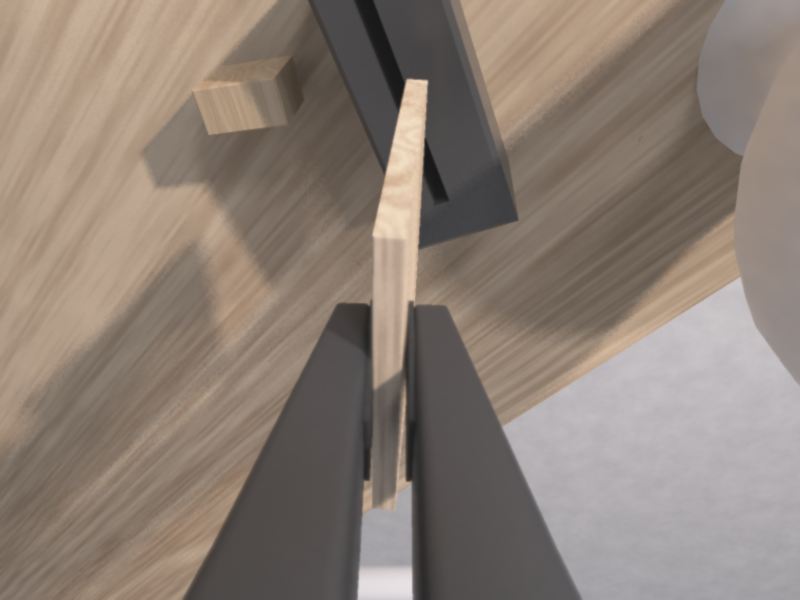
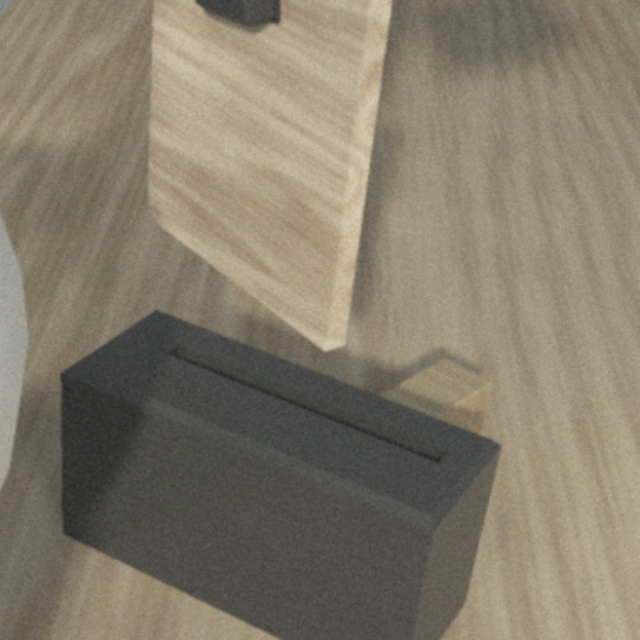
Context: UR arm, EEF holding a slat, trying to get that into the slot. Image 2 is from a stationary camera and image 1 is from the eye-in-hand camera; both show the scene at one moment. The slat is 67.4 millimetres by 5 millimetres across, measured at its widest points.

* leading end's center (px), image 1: (411, 203)
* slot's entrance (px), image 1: (402, 103)
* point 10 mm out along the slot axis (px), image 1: (399, 116)
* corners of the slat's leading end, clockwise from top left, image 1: (407, 79), (427, 80), (415, 300), (399, 299)
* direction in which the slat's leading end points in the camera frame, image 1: [0.07, -0.59, 0.80]
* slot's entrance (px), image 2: (301, 400)
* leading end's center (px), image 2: (238, 276)
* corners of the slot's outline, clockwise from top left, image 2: (165, 353), (179, 343), (449, 450), (438, 462)
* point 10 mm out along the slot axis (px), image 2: (306, 360)
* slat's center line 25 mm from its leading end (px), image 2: (246, 167)
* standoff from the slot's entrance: 21.7 mm
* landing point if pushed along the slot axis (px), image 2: (231, 361)
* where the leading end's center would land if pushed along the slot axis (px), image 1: (415, 169)

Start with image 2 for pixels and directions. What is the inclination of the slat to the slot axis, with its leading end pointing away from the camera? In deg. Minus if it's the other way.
0.0

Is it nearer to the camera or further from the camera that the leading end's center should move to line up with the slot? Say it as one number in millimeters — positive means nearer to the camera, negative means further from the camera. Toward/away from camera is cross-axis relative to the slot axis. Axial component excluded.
12.8

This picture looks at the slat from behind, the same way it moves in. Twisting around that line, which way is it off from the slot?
Clockwise.

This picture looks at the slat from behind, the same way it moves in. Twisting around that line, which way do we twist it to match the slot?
Counterclockwise.

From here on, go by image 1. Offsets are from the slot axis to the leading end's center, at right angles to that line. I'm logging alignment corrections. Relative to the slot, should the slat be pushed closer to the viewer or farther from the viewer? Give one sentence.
It should be pushed closer to the viewer.

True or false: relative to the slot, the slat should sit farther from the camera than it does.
False
